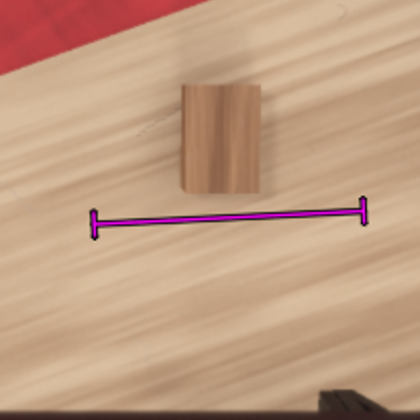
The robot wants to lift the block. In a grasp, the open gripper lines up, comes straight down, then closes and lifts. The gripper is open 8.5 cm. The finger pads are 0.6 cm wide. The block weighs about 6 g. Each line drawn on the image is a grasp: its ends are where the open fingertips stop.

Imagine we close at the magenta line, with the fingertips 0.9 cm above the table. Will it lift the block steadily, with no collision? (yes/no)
no
